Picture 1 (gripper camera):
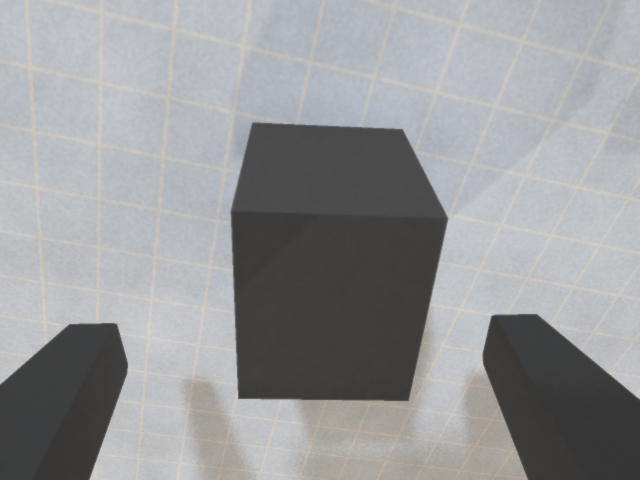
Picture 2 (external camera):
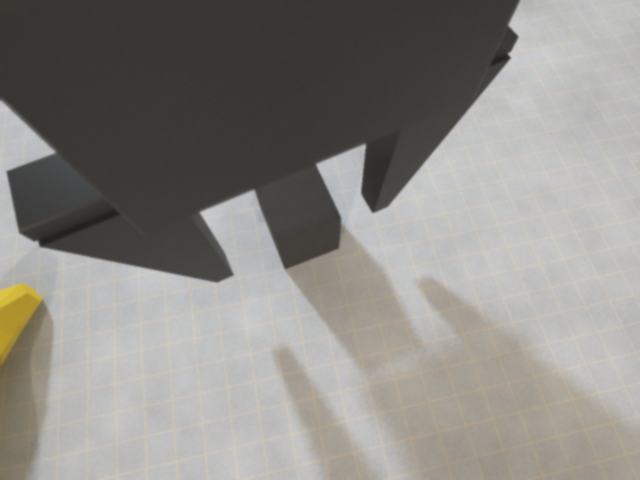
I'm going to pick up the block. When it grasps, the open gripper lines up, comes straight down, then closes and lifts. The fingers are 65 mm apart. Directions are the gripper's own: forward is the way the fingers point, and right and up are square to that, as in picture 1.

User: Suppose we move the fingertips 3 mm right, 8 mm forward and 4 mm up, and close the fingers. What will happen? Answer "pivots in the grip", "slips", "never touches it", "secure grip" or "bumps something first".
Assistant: secure grip

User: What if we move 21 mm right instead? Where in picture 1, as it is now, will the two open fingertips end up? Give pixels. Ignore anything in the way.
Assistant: (243, 339) and (600, 331)

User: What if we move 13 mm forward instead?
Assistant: (142, 298) and (466, 292)
